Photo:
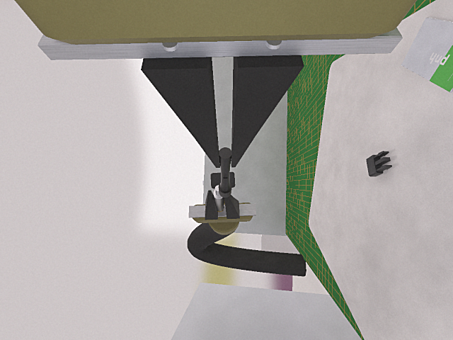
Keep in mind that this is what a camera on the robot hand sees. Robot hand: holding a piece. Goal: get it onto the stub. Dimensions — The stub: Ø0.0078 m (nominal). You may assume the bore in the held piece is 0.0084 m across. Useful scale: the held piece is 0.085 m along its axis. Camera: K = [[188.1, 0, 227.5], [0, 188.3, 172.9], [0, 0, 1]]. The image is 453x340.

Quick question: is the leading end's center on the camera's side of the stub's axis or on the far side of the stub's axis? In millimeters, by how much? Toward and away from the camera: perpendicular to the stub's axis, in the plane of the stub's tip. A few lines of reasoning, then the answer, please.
Leading end at (225, 191), stub at (218, 188)
Gap along the axis ≈ 1.3 mm
Pushed straight on, it lands at (225, 192)
Its miss has a component of 4.0 px towards the camera
Scale that way ≈ 0.78 px/mm
Offset = 4.0 / 0.78 = 5.1 mm
Answer: camera's side, 5.1 mm

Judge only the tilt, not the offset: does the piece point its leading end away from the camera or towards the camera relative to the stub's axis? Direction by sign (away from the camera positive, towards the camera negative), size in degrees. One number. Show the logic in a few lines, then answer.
If it were straight, the piece would be seen about 18° from end-on
It's seen about 22° from end-on
Its tail end leans 22 - 18 = 4° away from the camera, so its leading end points towards the camera
Answer: -4
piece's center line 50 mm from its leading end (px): (225, 172)
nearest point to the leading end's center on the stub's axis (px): (218, 187)
